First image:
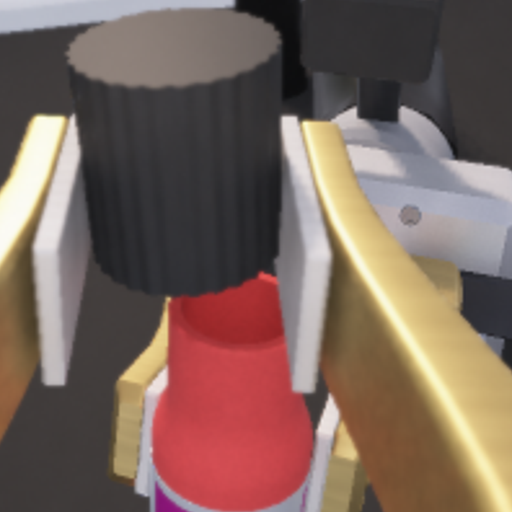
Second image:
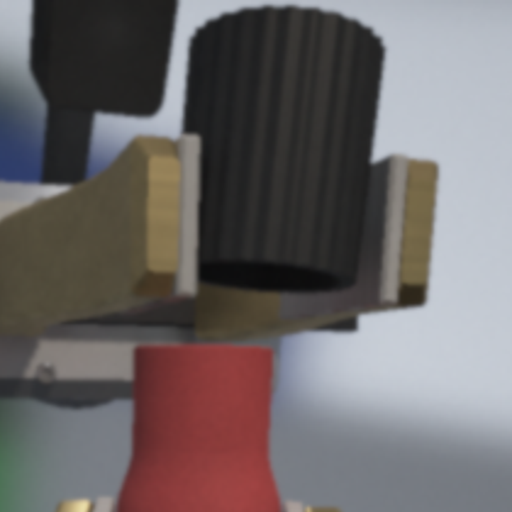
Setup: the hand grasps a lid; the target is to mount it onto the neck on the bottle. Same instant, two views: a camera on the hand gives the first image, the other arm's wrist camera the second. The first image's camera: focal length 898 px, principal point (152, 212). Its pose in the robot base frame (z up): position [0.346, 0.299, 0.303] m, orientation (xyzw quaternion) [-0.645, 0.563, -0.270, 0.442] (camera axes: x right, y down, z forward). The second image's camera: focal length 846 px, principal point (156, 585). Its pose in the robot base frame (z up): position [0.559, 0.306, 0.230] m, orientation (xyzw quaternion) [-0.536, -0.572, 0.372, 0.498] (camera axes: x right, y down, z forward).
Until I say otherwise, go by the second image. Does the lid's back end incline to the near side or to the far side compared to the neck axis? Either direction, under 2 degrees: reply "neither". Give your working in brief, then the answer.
Leading end at (261, 277)
20 mm back along its center line: (279, 112)
If it were straight, that would be at (269, 109)
The difference has a component of 2.7 px to the far side
At about 2.43 px/mm, that's 2.7 / 2.43 = 1.1 mm
Its back end leans asin(1.1 / 20) = 3° that way, so its leading end points to the near side
Answer: Far side

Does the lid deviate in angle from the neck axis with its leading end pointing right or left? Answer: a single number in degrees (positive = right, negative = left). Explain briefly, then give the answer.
Leading end at (261, 277)
20 mm back along its center line: (279, 112)
If it were straight, that would be at (269, 109)
The difference has a component of 10.5 px right
At about 7.99 px/mm, that's 10.5 / 7.99 = 1.3 mm
Its back end leans asin(1.3 / 20) = 4° that way, so its leading end points left
Answer: -4
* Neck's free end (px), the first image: (239, 307)
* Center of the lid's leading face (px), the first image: (186, 240)
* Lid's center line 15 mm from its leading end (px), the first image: (179, 137)
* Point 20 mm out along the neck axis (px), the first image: (247, 173)
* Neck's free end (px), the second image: (203, 347)
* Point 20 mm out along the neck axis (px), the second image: (207, 185)
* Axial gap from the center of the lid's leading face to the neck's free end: 8.9 mm
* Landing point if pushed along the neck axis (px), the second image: (258, 348)
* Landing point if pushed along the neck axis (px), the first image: (185, 296)

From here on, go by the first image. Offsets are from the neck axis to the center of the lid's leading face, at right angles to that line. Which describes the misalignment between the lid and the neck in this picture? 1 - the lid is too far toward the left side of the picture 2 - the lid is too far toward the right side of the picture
1

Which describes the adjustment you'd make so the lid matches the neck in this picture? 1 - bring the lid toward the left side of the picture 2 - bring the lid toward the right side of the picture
2
